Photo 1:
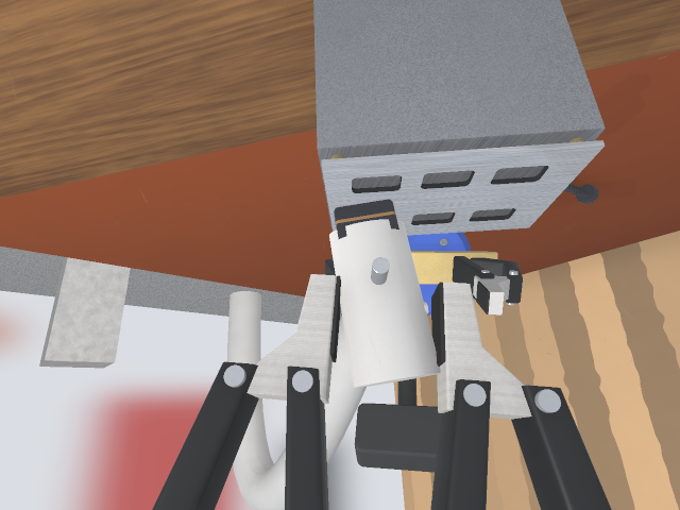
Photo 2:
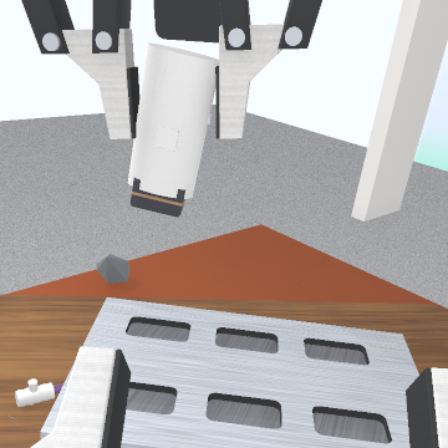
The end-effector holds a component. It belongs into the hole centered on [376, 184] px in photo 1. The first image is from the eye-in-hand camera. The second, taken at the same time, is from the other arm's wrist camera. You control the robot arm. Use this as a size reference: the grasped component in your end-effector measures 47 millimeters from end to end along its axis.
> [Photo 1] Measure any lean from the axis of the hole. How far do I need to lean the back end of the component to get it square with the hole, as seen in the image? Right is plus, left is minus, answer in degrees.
-6.8°
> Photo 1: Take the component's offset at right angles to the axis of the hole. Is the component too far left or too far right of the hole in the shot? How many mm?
Left, 5.1 mm
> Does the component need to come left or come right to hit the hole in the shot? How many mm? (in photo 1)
Right, 5.1 mm
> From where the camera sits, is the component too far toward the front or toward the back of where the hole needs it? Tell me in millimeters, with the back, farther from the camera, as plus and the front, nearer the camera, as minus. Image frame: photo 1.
-31.1 mm
